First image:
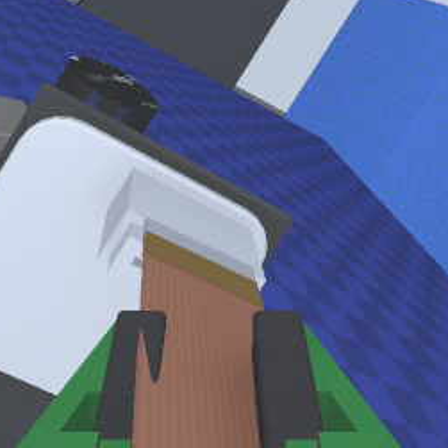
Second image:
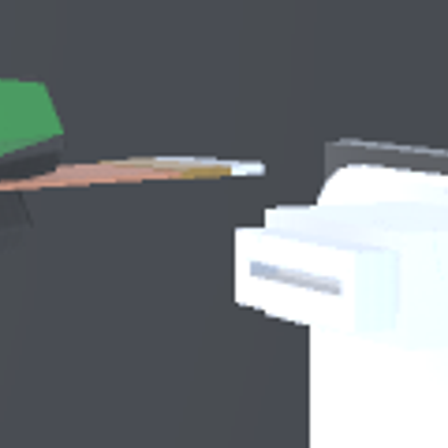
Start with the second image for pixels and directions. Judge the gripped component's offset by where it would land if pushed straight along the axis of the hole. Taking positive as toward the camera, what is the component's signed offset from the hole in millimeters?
-3 mm

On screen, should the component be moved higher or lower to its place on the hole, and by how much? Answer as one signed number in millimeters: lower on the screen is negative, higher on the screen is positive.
-13 mm

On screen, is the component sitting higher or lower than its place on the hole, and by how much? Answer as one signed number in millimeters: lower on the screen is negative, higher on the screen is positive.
+13 mm

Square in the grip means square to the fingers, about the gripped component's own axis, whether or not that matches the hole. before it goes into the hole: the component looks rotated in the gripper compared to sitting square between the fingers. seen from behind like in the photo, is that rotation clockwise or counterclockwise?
clockwise
